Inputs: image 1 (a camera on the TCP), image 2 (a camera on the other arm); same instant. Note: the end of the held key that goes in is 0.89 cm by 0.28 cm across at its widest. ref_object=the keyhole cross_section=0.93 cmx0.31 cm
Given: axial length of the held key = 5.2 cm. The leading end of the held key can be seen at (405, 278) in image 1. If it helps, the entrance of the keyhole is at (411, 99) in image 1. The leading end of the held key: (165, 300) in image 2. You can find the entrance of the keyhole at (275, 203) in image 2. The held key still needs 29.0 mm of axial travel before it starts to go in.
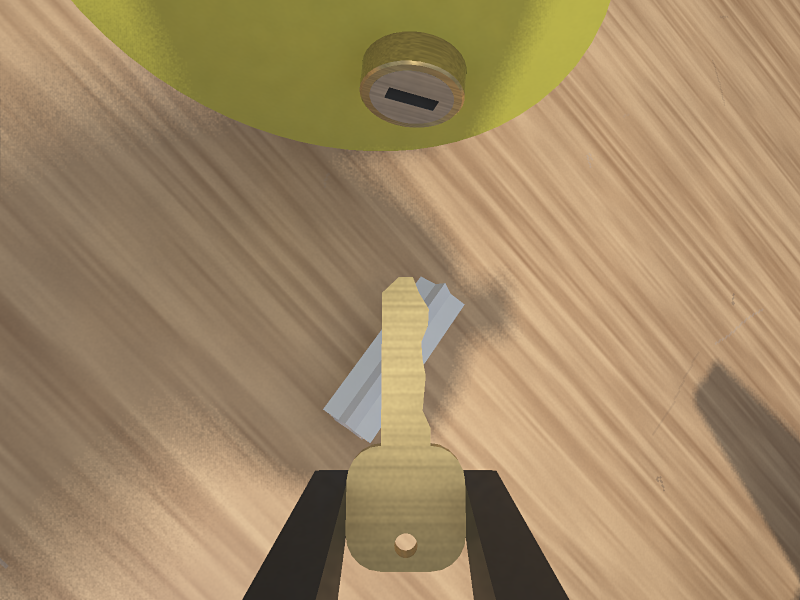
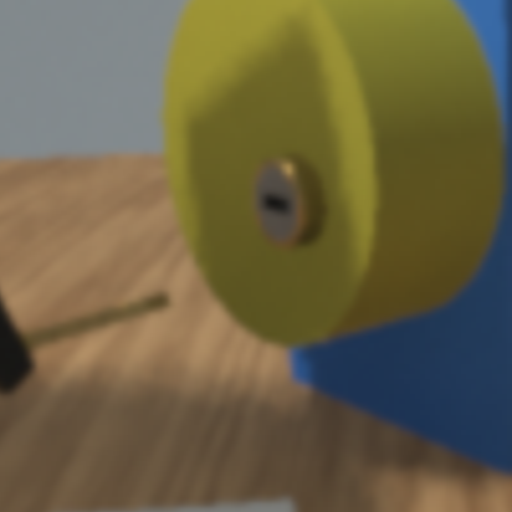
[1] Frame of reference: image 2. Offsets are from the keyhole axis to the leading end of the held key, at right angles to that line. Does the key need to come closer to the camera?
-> No.
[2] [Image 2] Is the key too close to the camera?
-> Yes.
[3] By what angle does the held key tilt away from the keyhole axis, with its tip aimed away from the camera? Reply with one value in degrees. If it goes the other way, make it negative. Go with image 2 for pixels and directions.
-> 5
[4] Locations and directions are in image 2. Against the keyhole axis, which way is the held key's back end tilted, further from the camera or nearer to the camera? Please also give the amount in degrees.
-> 5° nearer
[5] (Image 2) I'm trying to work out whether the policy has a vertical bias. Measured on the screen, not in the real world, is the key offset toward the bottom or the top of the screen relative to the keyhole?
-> Bottom
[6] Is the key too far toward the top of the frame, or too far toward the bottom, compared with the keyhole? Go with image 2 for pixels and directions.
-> Too far toward the bottom
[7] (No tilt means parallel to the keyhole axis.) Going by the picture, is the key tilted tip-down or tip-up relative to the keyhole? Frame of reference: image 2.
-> tip-up
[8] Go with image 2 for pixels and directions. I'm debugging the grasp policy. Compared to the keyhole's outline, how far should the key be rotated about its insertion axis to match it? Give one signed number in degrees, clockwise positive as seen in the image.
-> 18°
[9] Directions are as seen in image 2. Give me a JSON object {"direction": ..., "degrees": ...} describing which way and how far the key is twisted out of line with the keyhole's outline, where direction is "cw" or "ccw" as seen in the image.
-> {"direction": "ccw", "degrees": 18}
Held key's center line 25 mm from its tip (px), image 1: (405, 412)
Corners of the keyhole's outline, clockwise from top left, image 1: (389, 86), (439, 101), (432, 110), (384, 97)
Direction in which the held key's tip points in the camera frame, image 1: [0.00, -0.99, 0.15]
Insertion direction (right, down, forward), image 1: [0.08, -0.98, 0.20]
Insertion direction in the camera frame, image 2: [0.74, -0.18, 0.65]
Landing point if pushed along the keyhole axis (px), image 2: (294, 270)
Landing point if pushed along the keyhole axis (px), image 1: (417, 141)
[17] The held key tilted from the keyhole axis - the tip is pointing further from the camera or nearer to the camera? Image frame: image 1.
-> Nearer
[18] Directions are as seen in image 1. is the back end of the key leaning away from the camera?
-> yes
